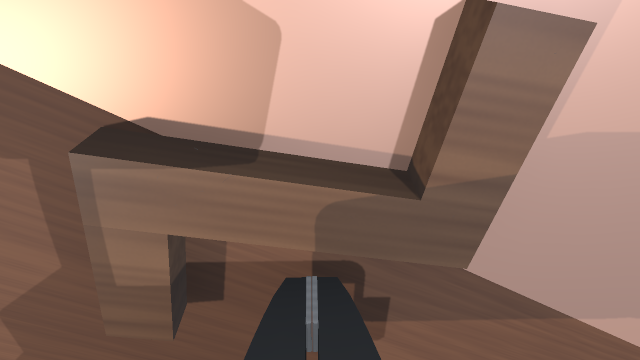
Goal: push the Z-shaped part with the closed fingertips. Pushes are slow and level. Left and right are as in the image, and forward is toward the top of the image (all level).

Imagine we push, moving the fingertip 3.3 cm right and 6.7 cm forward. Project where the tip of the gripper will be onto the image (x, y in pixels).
[467, 57]

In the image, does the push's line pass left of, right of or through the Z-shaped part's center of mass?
Right of it

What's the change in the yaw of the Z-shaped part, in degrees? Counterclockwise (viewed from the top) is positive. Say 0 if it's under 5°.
27
